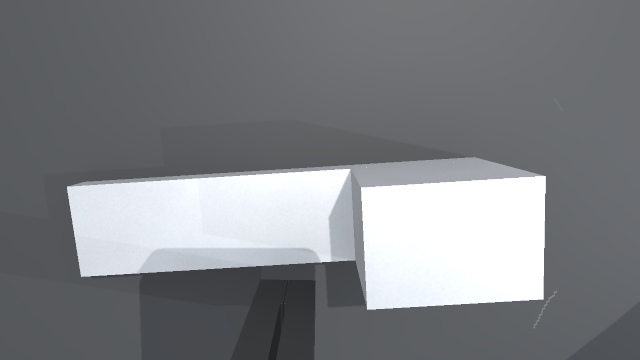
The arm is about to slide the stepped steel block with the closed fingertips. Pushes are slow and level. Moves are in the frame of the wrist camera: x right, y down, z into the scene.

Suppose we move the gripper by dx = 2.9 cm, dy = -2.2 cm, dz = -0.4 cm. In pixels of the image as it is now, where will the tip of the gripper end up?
(377, 241)

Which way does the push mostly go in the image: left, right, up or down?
right

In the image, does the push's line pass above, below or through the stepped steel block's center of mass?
Below it

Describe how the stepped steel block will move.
It slides, and turns counterclockwise by about 10° (seen from above).
